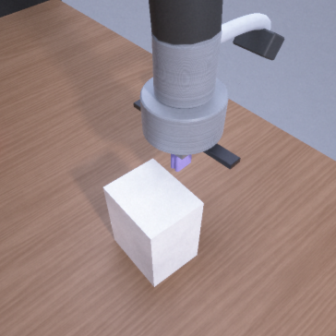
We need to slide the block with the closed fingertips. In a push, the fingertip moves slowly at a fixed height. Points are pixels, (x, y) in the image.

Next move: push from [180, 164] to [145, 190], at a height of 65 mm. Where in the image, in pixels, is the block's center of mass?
[153, 223]

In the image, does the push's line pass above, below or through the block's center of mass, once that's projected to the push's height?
Above it

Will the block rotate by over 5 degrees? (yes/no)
yes
